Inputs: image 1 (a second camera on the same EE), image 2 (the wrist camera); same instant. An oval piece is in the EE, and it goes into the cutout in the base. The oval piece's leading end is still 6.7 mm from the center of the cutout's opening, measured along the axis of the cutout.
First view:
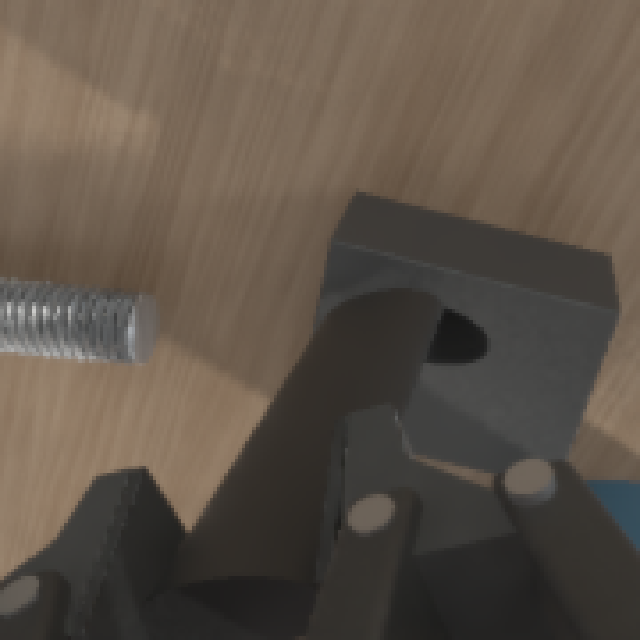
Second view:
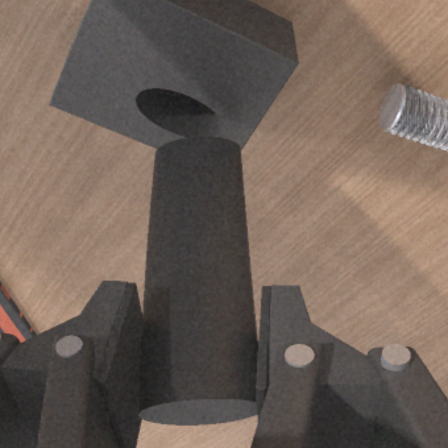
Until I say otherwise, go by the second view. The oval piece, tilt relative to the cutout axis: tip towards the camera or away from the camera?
towards
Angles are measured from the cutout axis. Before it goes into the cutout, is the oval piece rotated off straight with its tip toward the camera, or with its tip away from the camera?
It's rotated with its tip toward the camera.
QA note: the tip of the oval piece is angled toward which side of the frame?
Left
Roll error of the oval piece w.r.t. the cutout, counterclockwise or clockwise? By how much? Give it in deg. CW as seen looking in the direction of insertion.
counterclockwise, 30 deg
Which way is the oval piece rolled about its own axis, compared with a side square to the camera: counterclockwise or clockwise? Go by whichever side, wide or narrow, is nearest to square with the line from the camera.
counterclockwise
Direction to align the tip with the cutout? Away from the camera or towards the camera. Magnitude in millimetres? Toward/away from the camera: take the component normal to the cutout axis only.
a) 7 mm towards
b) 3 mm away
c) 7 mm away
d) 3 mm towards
a
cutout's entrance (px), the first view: [423, 332]
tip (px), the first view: [381, 317]
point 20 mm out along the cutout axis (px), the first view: [410, 387]
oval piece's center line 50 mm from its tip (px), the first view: [300, 480]
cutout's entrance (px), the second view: [179, 114]
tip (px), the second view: [197, 152]
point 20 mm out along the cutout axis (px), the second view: [172, 159]
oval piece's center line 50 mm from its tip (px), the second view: [198, 304]
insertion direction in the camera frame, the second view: [-0.08, -0.66, 0.75]
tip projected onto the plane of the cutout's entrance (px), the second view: [199, 137]
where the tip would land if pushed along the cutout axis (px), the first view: [386, 301]
